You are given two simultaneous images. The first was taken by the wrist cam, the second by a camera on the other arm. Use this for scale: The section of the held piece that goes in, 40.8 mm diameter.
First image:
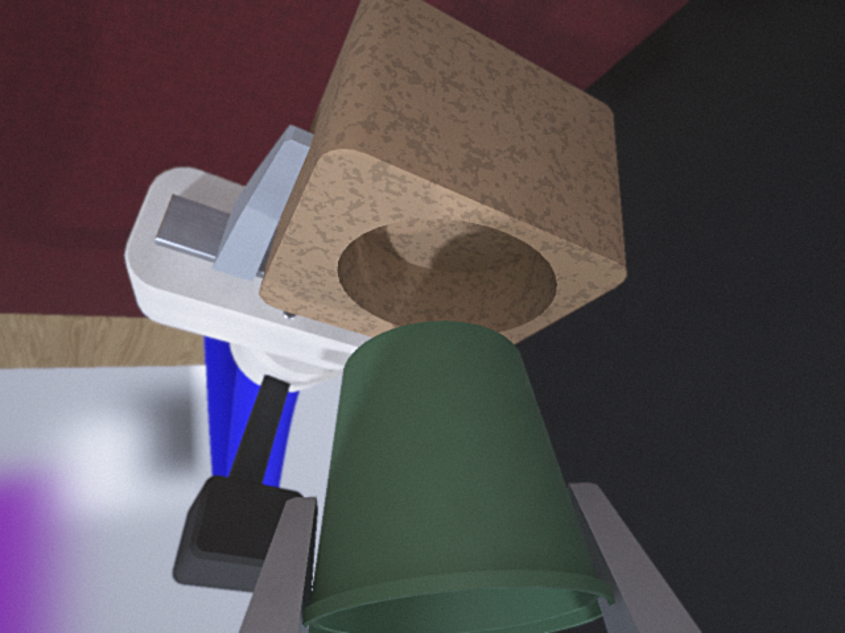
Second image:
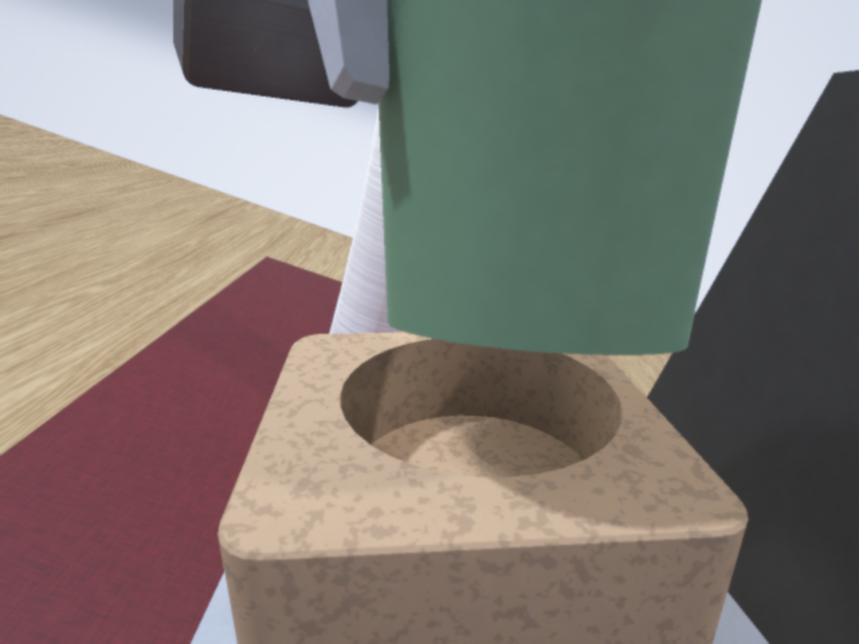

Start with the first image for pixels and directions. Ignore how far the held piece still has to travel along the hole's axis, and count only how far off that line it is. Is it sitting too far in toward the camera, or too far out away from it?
Too far out away from it

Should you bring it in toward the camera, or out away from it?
In toward the camera

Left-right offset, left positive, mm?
1 mm

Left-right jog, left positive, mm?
-1 mm

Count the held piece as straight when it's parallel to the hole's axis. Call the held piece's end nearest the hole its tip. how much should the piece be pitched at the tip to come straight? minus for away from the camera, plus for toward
+12°

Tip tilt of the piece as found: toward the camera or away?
As found, the tip is tilted 12° away from the camera.

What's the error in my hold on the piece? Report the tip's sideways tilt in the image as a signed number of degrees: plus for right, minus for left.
-10°
